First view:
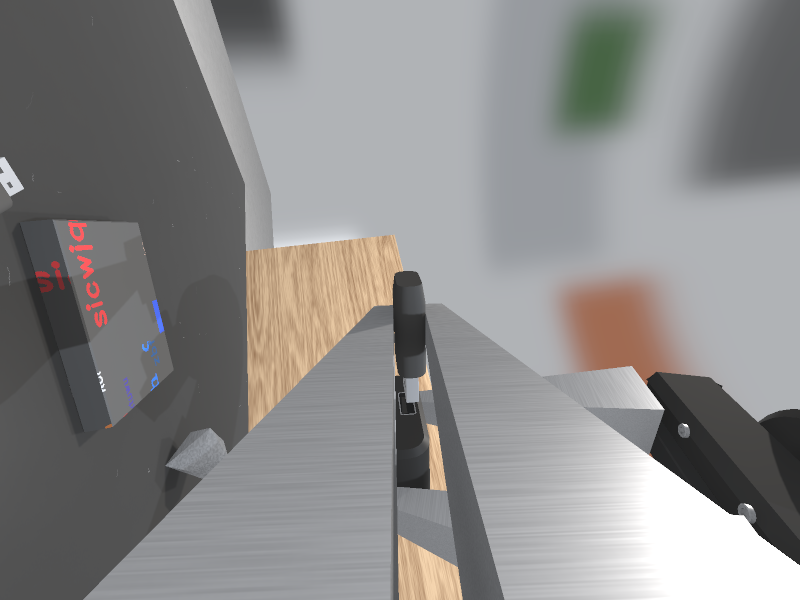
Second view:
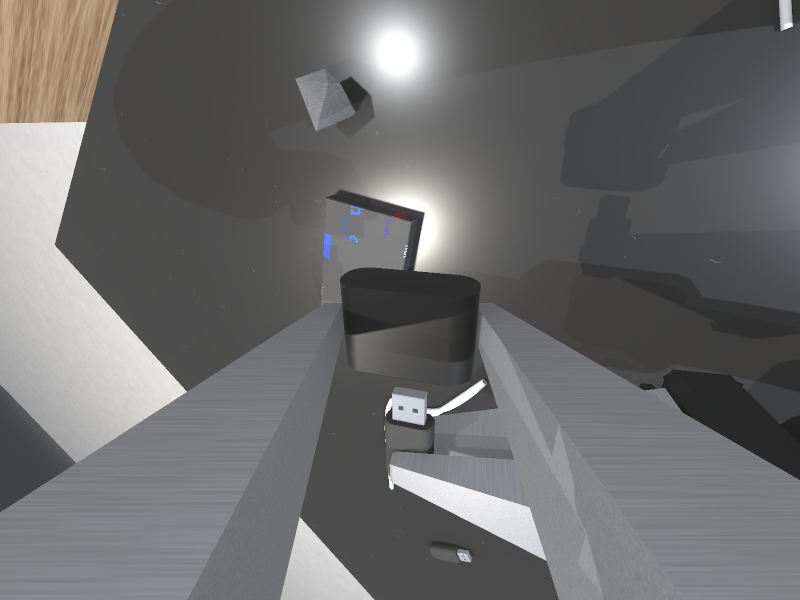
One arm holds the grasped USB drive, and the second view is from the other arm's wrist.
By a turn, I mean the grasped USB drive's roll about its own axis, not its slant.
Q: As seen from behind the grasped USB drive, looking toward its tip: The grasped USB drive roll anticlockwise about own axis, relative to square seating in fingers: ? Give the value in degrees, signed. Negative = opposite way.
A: 4
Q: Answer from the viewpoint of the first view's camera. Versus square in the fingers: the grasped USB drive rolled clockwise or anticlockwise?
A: Anticlockwise
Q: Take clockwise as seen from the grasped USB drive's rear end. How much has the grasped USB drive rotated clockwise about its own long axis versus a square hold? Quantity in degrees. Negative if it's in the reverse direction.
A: -4
